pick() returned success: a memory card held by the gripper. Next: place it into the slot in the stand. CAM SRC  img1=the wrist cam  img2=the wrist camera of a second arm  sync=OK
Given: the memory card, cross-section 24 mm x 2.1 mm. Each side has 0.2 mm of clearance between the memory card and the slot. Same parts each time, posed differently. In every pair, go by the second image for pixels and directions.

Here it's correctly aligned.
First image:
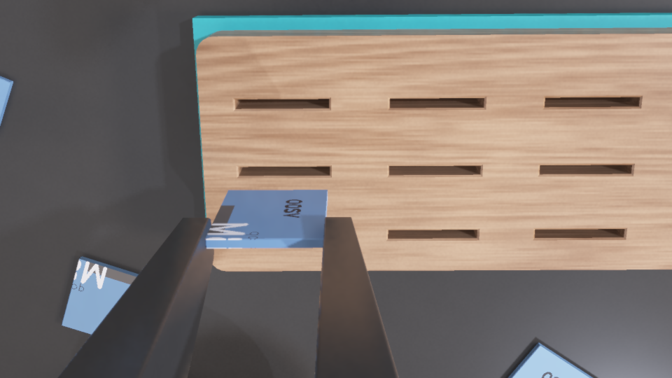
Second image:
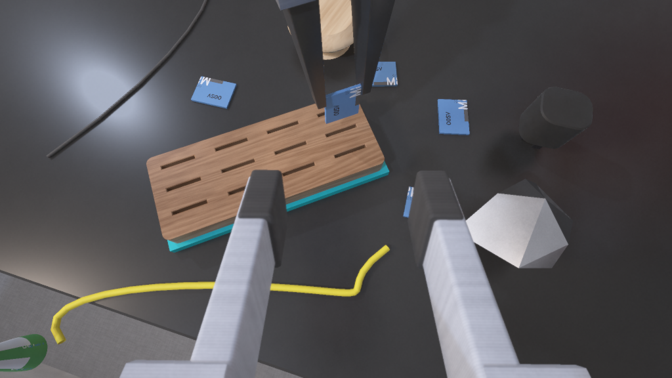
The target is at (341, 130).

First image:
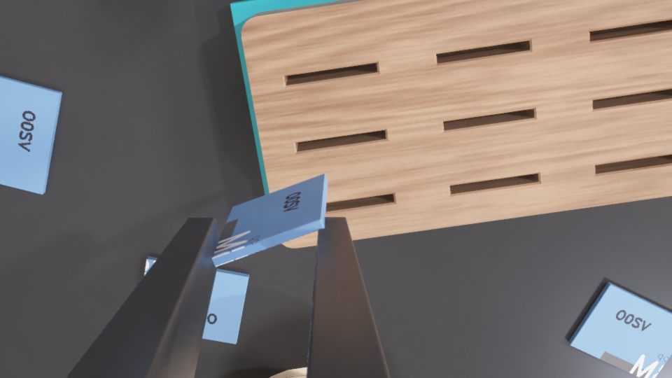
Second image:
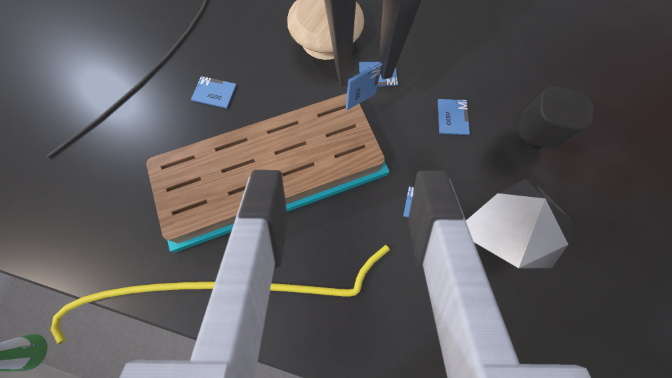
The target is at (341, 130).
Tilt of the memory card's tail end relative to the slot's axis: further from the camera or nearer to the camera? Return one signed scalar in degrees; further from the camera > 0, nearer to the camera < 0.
1
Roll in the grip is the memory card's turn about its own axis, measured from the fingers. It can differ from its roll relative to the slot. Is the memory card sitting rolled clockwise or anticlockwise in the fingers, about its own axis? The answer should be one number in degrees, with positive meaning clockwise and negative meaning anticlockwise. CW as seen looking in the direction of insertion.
-20
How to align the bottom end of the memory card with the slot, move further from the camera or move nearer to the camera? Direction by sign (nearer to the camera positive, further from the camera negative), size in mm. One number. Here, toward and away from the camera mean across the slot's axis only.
12
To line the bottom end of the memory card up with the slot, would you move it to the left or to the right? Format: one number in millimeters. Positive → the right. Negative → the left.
-12
